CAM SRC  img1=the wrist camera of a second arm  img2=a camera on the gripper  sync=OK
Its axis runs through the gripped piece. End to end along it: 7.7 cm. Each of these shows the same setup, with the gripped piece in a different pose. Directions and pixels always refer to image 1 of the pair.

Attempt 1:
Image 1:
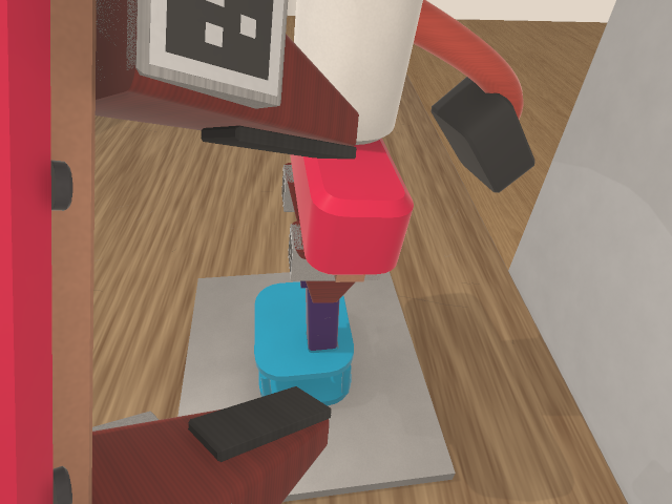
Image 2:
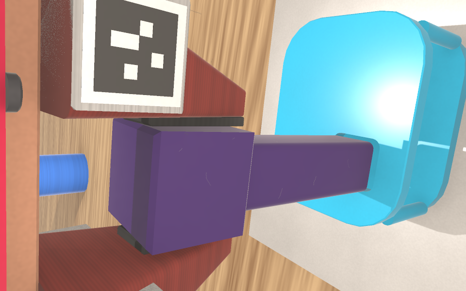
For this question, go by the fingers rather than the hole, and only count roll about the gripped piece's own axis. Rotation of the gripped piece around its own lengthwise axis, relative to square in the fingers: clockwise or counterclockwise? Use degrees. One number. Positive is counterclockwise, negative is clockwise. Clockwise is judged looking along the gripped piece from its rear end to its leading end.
-1
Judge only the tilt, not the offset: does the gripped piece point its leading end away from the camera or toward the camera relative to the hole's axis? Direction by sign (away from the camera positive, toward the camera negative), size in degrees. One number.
0
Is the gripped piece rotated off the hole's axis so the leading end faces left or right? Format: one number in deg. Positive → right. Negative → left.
0
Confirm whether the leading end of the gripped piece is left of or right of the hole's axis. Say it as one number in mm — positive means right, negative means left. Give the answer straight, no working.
0
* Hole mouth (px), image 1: (322,339)

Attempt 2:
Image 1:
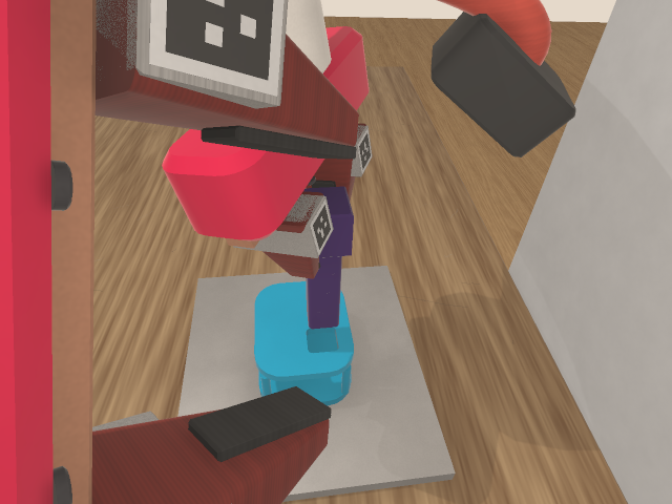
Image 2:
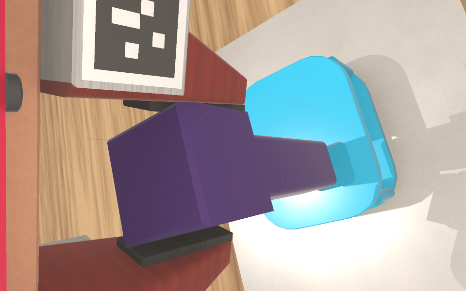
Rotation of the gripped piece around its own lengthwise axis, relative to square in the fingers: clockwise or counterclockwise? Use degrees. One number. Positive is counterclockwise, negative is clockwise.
+28
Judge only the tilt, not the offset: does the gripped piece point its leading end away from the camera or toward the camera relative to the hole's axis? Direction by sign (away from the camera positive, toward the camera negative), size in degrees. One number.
0
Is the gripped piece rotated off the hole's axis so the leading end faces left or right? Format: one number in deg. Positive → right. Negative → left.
0
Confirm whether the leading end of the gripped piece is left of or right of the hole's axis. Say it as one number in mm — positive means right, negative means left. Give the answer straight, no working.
0
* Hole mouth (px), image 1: (322,339)

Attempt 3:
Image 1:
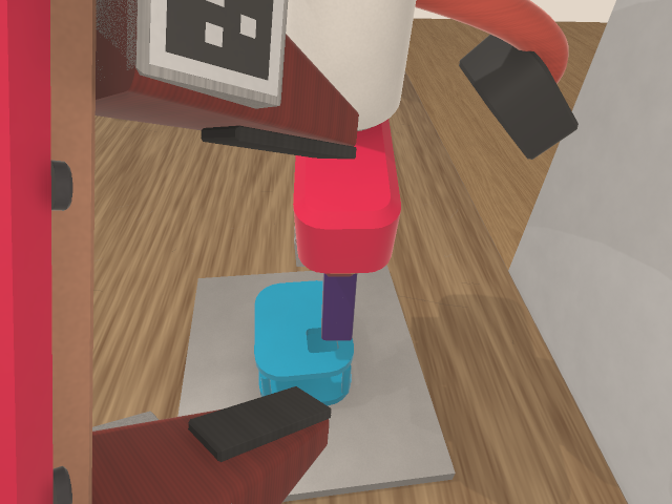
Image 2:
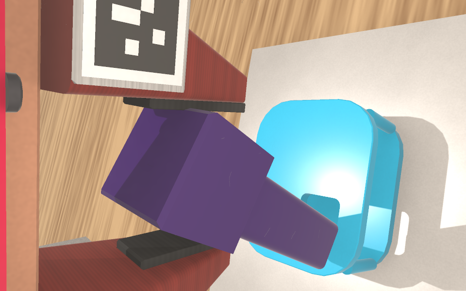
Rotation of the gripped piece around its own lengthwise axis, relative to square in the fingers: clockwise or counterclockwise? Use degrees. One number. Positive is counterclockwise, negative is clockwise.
-1
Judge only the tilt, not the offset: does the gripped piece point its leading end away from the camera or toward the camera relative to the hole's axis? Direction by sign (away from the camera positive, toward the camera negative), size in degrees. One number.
-14
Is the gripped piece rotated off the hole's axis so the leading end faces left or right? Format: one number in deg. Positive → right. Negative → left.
-1
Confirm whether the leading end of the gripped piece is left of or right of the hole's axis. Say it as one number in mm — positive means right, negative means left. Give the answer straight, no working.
+8
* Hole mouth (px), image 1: (322,339)

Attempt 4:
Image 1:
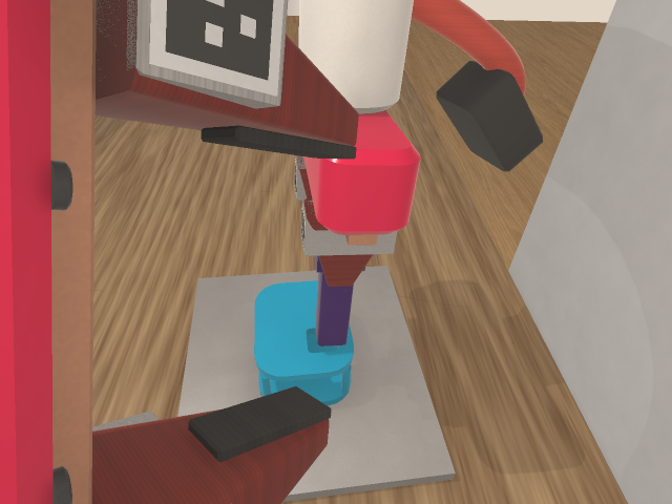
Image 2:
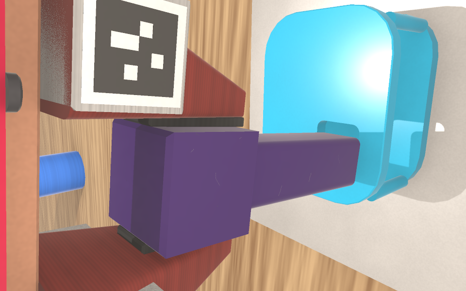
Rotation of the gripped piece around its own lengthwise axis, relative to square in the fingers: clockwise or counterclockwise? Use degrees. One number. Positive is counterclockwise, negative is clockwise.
0
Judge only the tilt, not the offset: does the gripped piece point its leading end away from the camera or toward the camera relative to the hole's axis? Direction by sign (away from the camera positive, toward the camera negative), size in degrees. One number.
-7
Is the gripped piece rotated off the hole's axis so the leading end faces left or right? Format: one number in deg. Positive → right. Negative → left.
-2
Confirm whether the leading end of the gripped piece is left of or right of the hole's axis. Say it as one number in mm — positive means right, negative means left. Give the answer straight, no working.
+5
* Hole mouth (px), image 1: (322,339)

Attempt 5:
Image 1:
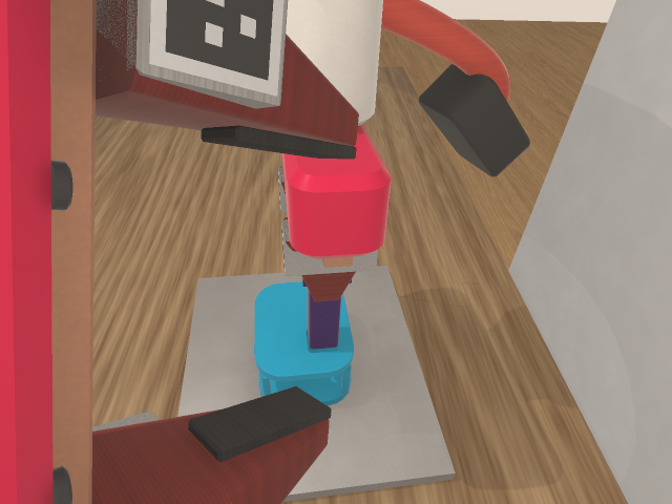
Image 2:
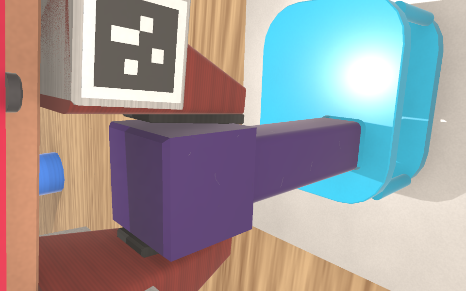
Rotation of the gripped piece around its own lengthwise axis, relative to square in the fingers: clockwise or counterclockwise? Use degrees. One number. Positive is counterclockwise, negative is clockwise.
0
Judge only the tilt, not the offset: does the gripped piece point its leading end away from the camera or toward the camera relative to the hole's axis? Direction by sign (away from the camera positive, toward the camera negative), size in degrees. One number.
0
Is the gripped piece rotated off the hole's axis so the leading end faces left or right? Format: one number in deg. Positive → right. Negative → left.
0
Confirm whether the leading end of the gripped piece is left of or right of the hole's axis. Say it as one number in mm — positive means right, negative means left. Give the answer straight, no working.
0
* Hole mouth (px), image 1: (322,339)

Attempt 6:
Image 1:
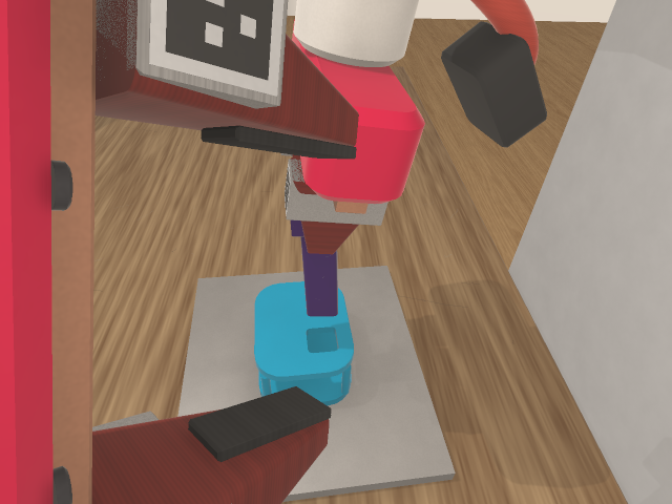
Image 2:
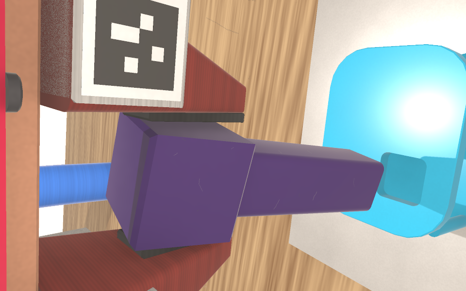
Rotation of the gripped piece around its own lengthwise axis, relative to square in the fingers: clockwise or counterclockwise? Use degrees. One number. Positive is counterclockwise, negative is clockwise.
-8
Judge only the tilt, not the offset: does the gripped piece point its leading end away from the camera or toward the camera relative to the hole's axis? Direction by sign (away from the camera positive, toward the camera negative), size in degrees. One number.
-4
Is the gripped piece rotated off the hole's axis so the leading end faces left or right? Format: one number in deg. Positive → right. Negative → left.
+3
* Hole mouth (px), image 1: (322,339)
